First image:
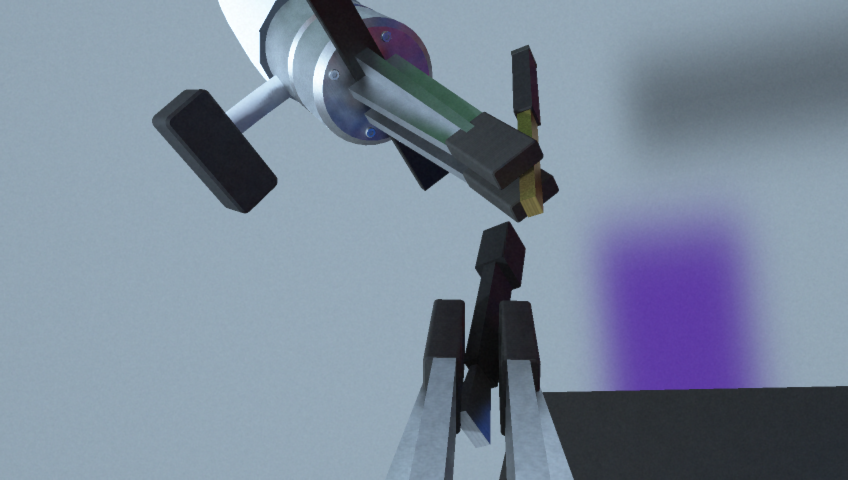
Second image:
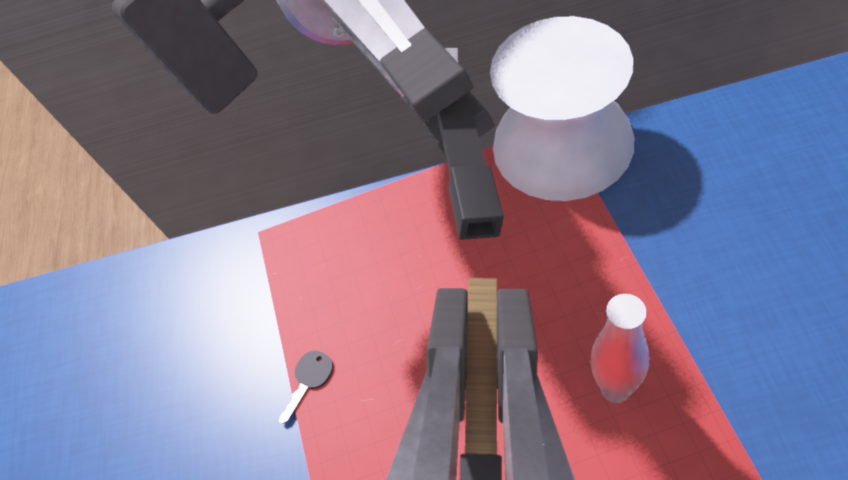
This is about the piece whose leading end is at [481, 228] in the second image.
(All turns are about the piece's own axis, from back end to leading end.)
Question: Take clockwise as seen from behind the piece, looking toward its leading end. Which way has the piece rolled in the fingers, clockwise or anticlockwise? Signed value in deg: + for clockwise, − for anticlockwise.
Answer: -29.1
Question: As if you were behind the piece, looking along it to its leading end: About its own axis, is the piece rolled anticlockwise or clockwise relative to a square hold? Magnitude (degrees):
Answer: anticlockwise, 29.1°
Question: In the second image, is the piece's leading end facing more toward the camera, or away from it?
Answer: toward
